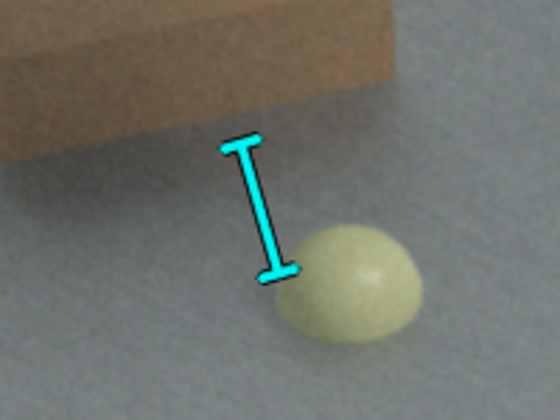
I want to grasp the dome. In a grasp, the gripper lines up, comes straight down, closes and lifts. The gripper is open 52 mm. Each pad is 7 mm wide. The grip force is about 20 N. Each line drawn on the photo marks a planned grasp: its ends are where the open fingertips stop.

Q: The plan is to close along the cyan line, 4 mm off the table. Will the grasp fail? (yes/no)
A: yes
